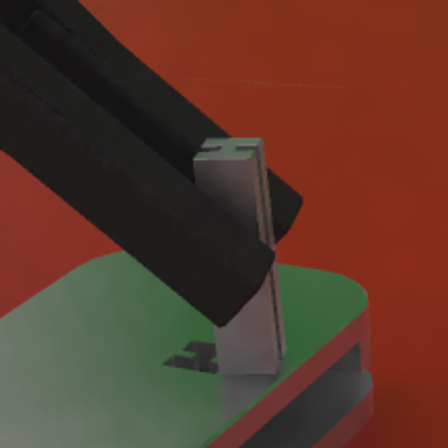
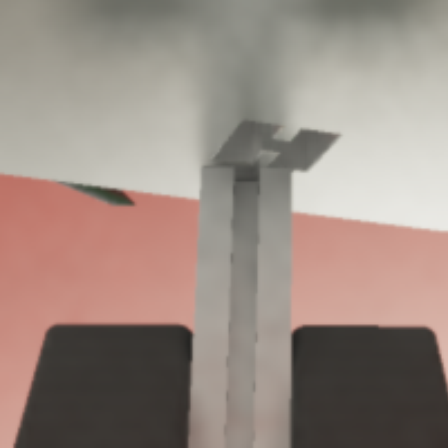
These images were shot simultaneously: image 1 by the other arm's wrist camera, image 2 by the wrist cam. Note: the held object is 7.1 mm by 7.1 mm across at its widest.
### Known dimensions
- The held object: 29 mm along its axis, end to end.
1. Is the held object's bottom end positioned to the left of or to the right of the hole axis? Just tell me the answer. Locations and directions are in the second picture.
Left
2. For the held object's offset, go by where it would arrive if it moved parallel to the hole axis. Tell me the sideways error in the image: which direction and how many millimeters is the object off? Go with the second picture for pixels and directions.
Left, 2 mm
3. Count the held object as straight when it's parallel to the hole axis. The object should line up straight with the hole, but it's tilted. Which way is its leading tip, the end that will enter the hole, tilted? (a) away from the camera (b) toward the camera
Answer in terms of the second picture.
a
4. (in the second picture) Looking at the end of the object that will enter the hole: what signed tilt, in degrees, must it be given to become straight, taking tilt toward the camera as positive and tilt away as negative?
2°
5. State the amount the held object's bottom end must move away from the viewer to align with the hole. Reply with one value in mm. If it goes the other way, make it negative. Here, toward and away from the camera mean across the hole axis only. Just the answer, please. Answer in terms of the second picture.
-7
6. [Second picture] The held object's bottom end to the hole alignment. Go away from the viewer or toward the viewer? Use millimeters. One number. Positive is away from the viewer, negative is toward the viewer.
-7
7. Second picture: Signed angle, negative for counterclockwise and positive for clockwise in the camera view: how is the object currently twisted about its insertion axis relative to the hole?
-18°
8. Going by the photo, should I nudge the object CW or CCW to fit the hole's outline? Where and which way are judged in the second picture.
Nudge it 18° CW.
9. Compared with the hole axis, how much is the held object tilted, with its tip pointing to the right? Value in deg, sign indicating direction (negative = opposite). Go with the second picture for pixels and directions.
0
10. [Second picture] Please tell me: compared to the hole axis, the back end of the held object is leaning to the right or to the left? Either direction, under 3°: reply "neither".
neither
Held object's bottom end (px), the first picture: (253, 363)
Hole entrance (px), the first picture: (203, 356)
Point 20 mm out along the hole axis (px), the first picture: (191, 209)
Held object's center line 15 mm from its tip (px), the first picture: (240, 252)
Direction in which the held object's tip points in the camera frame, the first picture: [0.06, 0.93, 0.37]
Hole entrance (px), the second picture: (276, 147)
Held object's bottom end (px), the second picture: (246, 185)
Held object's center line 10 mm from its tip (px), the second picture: (243, 308)
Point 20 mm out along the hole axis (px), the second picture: (273, 418)
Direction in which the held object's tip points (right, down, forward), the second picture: [-0.01, -0.81, 0.59]
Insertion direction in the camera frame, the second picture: [-0.01, -0.83, 0.55]
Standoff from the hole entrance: 0 mm
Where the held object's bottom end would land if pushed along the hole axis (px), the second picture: (246, 181)
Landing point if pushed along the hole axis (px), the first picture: (253, 365)
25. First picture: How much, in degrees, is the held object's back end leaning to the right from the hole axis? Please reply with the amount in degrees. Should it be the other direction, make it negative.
-2
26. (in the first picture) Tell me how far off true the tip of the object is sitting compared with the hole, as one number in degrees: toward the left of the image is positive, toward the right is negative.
-2°
